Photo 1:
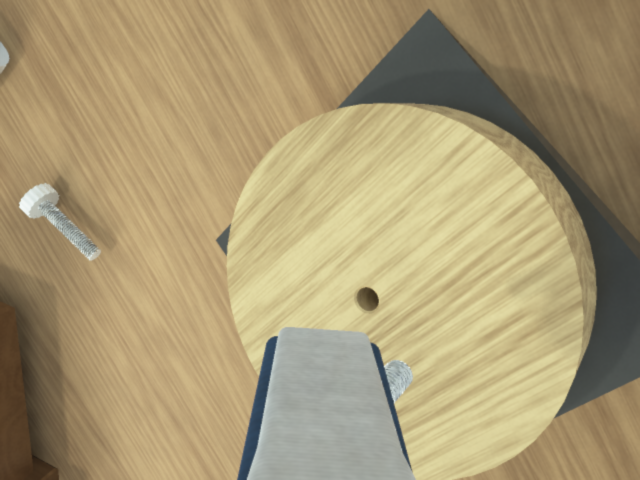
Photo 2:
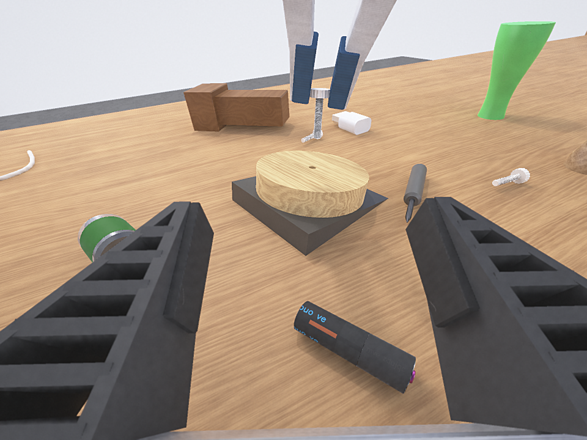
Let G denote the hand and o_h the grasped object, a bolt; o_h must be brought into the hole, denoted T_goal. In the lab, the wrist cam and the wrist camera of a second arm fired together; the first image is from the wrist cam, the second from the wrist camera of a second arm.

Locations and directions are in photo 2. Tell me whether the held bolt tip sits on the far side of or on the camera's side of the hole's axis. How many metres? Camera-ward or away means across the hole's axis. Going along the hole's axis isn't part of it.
0.0201 m to the camera's side
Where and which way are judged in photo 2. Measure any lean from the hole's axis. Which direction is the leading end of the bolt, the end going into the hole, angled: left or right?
right
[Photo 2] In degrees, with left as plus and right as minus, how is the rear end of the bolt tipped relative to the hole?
+4°
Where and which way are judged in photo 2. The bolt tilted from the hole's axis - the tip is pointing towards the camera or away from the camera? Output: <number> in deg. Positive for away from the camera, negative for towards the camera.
+1
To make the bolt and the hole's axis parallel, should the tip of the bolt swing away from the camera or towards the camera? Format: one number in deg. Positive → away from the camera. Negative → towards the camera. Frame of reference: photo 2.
-1
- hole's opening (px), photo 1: (366, 299)
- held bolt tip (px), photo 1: (399, 372)
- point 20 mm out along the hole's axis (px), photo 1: (319, 328)
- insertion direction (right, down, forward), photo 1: [0.53, -0.20, 0.82]
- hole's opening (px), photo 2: (312, 167)
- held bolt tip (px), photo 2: (316, 138)
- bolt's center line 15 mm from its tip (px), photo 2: (318, 113)
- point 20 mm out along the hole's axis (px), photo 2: (315, 140)
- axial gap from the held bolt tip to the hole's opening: 0.0271 m
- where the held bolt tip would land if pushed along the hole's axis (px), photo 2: (311, 177)
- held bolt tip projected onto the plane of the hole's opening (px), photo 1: (454, 322)
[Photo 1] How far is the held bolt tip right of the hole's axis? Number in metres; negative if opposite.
+0.0201
